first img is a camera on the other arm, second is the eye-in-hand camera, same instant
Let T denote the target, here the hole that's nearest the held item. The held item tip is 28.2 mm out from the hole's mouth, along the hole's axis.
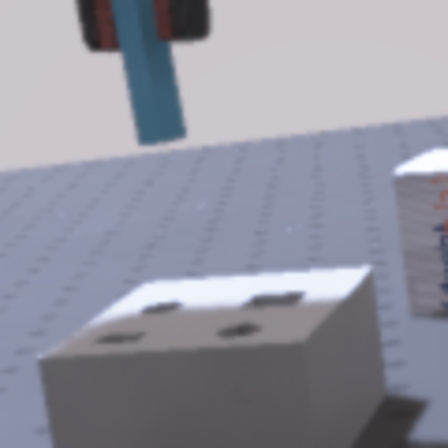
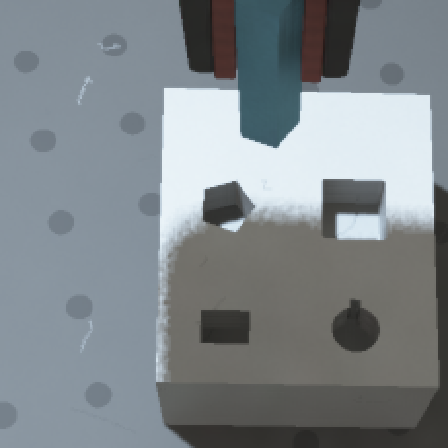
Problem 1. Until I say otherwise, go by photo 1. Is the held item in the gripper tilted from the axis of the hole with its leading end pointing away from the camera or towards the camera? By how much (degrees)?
towards, 1°
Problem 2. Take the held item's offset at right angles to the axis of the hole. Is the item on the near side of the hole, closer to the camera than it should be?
Yes
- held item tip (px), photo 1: [163, 141]
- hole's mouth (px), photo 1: [162, 307]
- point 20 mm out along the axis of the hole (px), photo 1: [144, 191]
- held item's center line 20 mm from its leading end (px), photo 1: [140, 19]
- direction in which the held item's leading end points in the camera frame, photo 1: [0.16, 0.97, 0.21]
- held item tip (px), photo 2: [267, 120]
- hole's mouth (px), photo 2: [226, 205]
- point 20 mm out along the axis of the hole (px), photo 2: [227, 140]
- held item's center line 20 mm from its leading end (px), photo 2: [267, 28]
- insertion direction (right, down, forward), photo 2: [-0.05, 0.23, 0.97]
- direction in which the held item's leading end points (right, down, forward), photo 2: [-0.01, 0.23, 0.97]
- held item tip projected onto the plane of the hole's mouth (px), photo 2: [260, 216]
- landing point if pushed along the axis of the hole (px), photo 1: [188, 307]
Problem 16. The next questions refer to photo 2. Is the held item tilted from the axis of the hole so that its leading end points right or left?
right
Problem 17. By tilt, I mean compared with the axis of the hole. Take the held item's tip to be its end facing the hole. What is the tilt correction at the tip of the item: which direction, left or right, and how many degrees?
Left, 2°
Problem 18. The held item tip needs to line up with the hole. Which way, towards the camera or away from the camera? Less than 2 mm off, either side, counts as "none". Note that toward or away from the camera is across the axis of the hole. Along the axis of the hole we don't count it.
none
